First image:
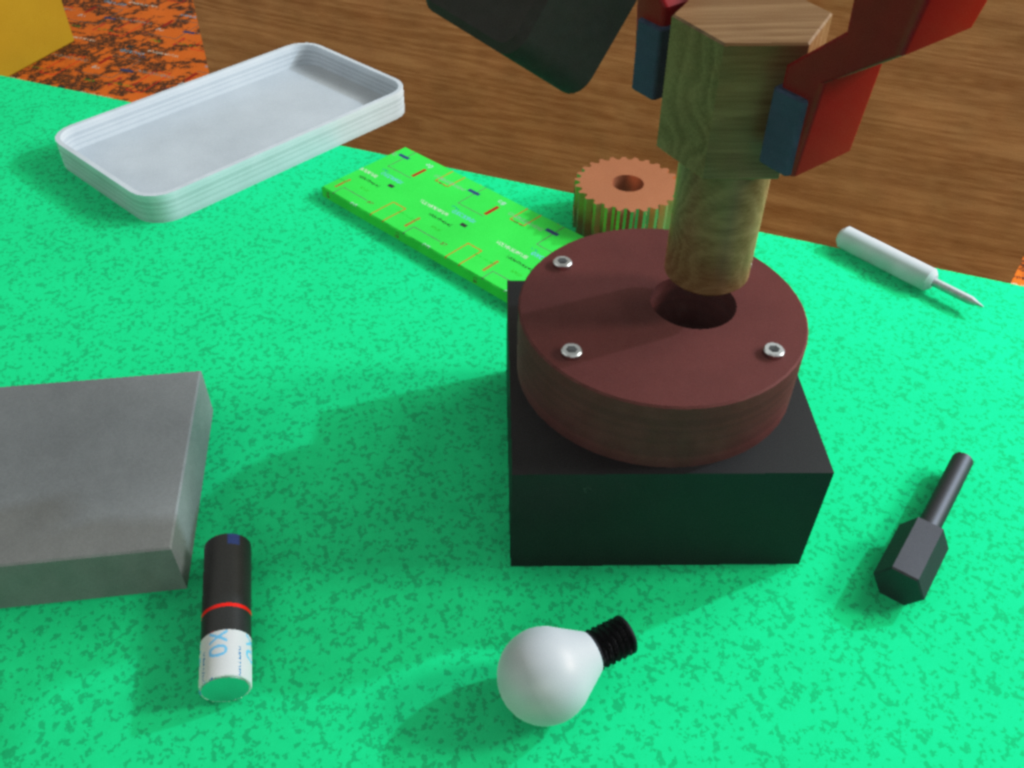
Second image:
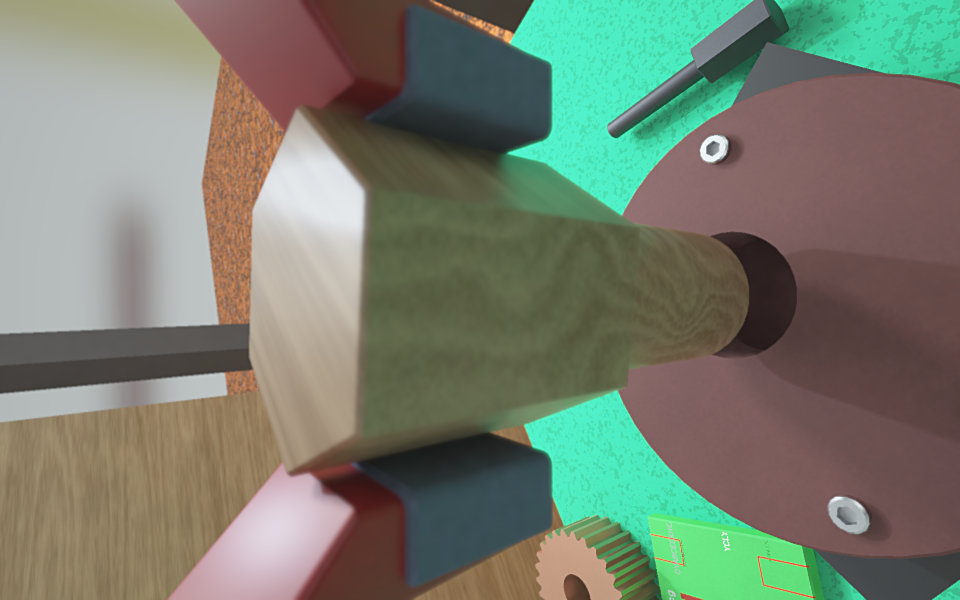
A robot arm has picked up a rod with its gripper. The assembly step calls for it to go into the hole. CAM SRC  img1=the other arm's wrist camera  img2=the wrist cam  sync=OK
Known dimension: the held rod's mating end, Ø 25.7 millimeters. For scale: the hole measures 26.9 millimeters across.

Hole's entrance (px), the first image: (693, 301)
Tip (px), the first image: (705, 273)
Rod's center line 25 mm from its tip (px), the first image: (718, 204)
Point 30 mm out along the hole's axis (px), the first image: (708, 219)
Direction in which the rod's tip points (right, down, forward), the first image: [0.01, 0.71, 0.70]
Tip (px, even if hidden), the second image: (688, 295)
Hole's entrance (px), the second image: (727, 295)
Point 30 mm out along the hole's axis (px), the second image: (641, 297)
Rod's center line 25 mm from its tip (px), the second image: (613, 295)
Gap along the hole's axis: 10 mm
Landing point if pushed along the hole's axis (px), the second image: (712, 295)
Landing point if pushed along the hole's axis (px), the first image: (700, 298)
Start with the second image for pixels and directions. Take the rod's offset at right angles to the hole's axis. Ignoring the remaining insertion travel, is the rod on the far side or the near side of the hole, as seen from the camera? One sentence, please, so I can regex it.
It is on the far side.
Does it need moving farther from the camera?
No.
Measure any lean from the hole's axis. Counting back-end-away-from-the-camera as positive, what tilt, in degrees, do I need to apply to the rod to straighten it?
1.9 degrees
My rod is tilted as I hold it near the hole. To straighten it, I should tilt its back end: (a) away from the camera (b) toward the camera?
a
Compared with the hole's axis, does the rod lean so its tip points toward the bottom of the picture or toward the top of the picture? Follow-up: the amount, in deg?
Down, 0.7°
